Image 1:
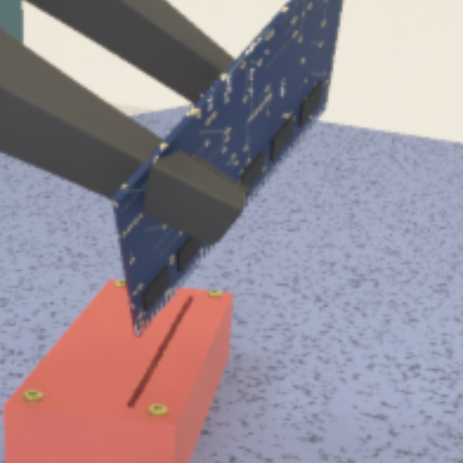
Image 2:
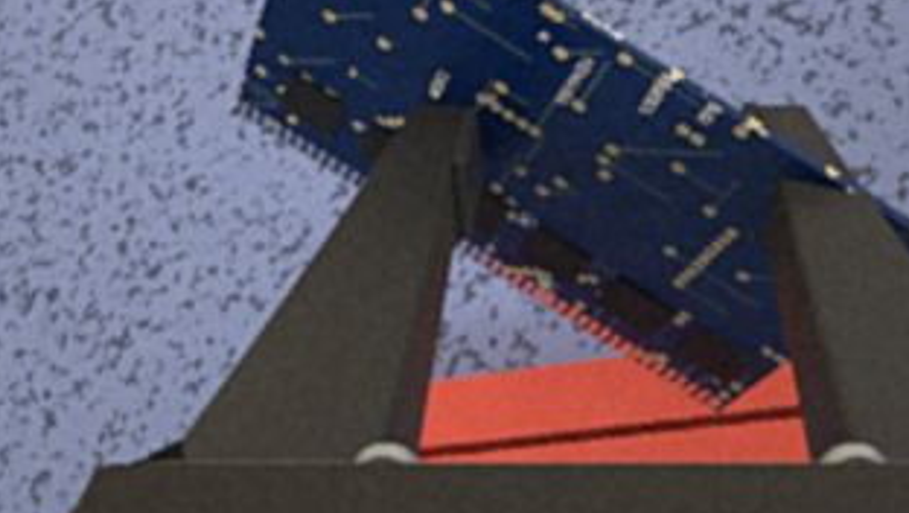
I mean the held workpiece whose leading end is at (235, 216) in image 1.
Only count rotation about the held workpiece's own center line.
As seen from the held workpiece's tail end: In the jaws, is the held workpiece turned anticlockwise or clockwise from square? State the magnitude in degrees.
24.3° clockwise

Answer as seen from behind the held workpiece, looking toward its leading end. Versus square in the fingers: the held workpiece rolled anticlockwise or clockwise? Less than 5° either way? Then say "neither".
Clockwise

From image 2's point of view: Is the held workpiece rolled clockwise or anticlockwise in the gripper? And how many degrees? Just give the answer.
24.3° clockwise

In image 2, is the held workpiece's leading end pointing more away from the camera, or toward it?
Away

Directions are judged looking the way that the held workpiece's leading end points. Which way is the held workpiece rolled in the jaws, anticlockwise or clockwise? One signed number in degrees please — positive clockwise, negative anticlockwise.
24.3
